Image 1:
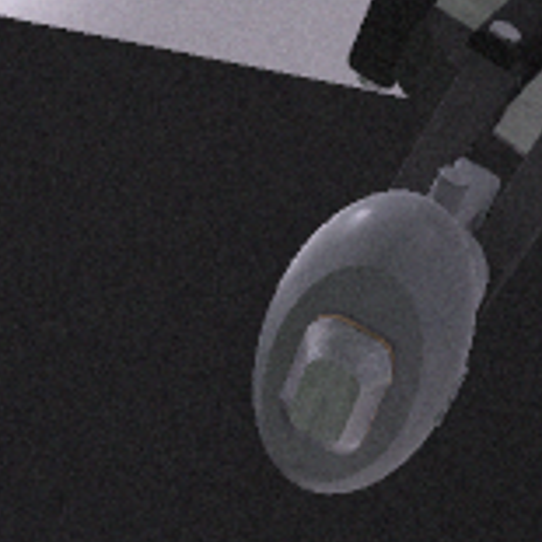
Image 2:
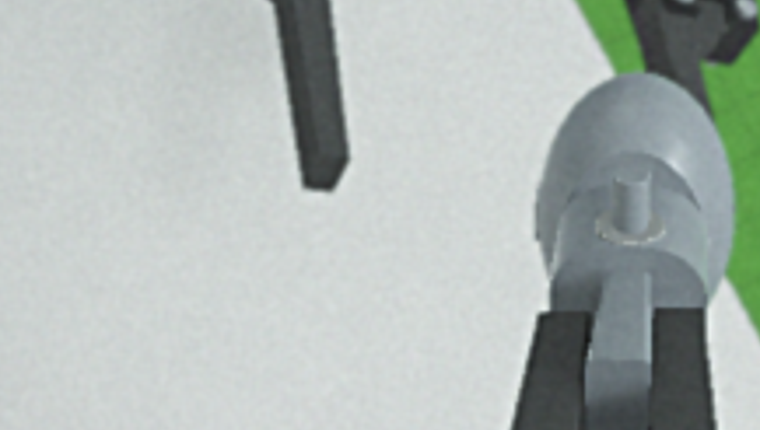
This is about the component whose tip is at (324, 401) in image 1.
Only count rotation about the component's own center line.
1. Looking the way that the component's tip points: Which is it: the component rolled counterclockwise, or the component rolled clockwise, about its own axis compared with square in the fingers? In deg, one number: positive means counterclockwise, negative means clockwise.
-3
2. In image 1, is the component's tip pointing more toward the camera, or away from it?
Toward
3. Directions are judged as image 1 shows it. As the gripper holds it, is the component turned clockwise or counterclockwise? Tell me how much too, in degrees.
3 degrees counterclockwise
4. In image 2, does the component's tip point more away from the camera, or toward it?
Away
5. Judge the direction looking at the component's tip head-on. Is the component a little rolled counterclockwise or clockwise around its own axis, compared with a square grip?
Counterclockwise
